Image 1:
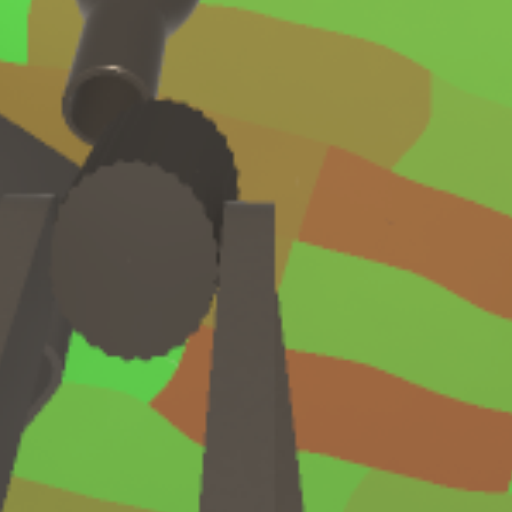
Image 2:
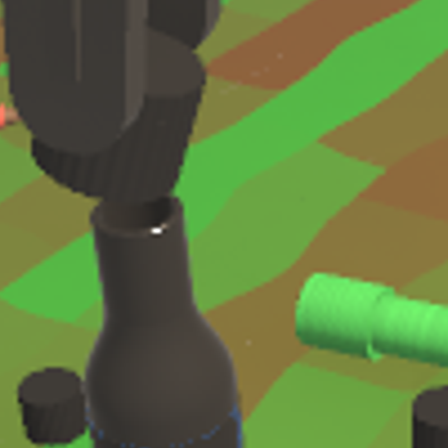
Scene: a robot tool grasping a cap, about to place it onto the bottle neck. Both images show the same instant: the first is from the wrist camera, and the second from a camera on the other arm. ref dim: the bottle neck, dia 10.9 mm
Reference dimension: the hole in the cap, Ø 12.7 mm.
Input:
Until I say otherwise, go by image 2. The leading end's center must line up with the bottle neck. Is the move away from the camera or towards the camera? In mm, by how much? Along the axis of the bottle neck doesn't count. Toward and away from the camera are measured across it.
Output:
away, 7.5 mm
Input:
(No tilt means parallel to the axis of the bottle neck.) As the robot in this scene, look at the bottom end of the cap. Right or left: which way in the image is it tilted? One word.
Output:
left
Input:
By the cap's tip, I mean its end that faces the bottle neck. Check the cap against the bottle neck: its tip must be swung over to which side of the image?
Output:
Right
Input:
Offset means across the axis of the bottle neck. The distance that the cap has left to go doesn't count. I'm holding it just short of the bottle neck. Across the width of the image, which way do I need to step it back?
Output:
To the right.
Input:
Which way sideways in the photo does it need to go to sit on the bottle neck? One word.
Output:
right
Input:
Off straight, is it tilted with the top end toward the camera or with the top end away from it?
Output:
Top toward
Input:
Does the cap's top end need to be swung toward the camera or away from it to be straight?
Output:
The top end needs to be swung away from the camera.
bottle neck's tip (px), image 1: (107, 109)
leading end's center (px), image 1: (163, 183)
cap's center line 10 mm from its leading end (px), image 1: (139, 240)
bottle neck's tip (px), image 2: (136, 210)
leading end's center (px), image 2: (105, 161)
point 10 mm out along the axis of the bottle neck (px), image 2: (125, 132)
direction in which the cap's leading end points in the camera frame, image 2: [-0.24, 0.77, 0.60]
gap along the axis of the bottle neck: 10.7 mm
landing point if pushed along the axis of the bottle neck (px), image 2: (117, 246)
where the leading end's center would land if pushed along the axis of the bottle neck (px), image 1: (174, 102)
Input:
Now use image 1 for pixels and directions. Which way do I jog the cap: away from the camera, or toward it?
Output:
away
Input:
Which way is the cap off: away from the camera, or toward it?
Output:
toward
